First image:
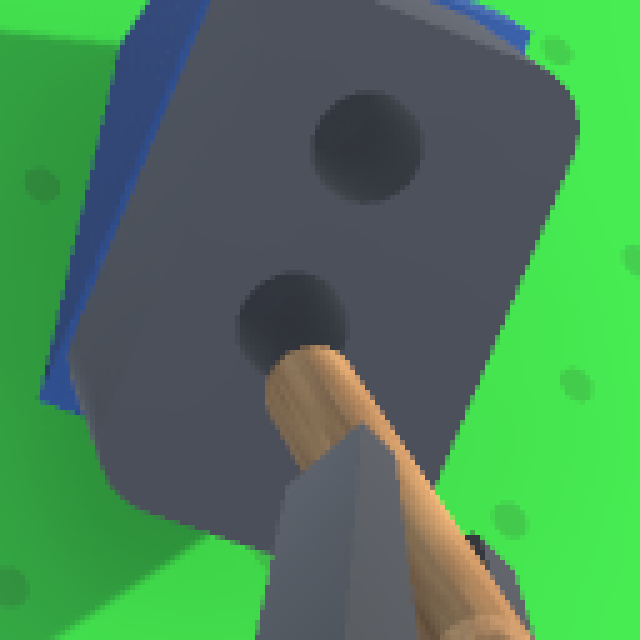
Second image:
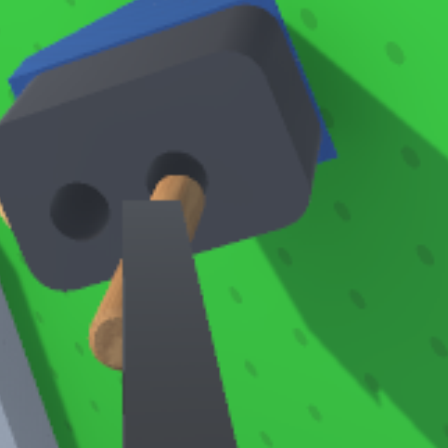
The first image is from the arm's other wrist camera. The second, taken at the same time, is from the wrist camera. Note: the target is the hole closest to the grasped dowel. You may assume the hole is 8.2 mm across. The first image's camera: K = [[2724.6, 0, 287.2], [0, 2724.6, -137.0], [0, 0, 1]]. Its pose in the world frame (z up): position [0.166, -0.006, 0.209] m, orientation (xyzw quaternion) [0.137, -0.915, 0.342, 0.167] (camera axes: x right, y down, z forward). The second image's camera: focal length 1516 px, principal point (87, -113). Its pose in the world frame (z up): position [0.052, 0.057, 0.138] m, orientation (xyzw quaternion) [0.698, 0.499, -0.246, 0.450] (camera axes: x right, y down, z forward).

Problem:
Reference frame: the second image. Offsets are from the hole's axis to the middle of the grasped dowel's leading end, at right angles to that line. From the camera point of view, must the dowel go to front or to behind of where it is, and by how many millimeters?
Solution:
To behind, 1.6 mm

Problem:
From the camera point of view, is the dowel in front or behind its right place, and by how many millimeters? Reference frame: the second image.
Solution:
In front, 1.6 mm

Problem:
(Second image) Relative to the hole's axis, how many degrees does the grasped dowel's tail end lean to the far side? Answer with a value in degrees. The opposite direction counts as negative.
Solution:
-4

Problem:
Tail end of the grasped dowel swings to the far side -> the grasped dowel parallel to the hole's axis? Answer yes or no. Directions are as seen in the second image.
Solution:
yes

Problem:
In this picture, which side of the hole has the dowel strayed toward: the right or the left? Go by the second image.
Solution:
It has strayed toward the right.

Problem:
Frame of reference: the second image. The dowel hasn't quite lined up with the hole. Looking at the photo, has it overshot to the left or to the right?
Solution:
It has overshot to the right.
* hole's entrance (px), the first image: (292, 327)
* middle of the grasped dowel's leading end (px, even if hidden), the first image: (308, 387)
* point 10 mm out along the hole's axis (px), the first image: (319, 369)
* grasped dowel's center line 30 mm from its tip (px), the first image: (422, 573)
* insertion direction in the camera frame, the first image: [-0.18, -0.12, 0.98]
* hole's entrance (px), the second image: (176, 181)
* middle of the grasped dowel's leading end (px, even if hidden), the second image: (179, 197)
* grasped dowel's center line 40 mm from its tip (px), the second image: (124, 330)
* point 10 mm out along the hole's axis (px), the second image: (163, 212)
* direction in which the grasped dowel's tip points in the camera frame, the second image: [0.19, -0.13, 0.97]
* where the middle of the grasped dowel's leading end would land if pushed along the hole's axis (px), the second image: (189, 174)
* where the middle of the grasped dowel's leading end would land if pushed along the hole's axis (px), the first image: (287, 354)
